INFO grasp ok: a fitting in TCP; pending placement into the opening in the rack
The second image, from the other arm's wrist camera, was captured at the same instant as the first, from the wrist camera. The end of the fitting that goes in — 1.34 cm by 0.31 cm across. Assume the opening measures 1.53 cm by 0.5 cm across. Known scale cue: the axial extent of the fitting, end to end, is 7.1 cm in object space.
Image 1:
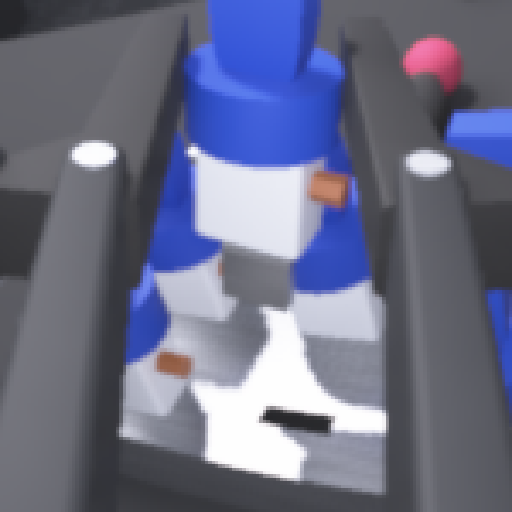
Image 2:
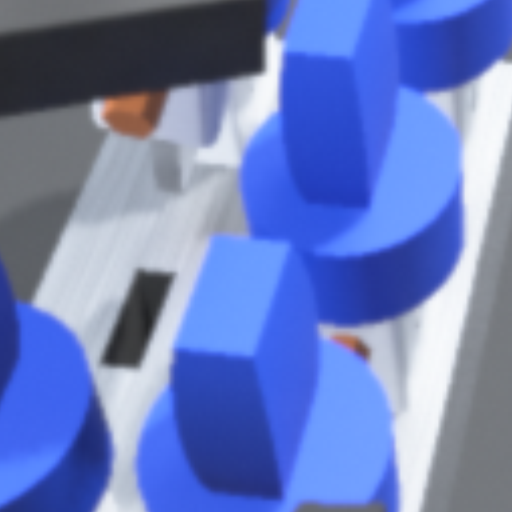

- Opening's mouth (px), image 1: (296, 419)
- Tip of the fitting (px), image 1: (257, 300)
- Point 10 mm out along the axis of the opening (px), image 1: (285, 391)
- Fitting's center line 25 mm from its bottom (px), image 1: (260, 192)
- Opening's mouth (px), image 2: (138, 318)
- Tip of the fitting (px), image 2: (186, 145)
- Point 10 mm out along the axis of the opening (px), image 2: (123, 265)
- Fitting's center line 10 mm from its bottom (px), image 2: (182, 98)
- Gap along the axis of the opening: 26.5 mm
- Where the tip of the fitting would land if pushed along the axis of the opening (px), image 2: (219, 292)
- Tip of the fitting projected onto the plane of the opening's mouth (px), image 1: (287, 383)

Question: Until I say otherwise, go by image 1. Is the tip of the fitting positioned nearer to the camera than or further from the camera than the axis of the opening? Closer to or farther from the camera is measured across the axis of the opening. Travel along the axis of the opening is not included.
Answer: Further

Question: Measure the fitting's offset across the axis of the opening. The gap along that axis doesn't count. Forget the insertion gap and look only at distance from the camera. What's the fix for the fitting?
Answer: Move it toward the camera.

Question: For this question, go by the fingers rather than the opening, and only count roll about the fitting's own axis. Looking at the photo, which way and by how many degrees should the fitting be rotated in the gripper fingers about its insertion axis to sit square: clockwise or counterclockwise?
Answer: counterclockwise, 24°

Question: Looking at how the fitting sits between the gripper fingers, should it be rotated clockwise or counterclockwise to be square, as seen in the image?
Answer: Counterclockwise

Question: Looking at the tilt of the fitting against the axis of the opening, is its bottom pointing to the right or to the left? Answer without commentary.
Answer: Left

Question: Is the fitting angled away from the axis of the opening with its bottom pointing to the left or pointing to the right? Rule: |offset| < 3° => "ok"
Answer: Left

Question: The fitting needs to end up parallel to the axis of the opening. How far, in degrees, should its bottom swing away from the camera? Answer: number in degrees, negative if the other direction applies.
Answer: +1

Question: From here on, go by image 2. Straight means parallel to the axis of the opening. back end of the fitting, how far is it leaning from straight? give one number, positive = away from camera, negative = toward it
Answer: -15°

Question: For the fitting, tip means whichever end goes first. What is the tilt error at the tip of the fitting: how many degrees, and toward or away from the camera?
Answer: 15° away from the camera
